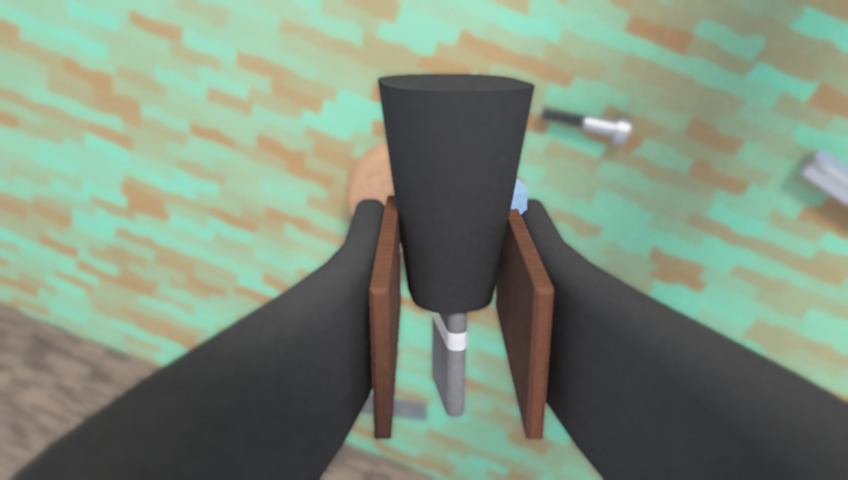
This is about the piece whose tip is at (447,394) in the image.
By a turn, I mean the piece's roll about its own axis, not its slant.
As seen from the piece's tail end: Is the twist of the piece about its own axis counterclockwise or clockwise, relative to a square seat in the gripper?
Counterclockwise
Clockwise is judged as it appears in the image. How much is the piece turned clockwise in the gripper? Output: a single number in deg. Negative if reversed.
-11
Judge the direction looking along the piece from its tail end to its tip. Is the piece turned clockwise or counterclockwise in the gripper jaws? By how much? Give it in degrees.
Counterclockwise, 11°
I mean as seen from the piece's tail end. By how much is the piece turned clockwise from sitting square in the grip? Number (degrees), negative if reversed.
-11
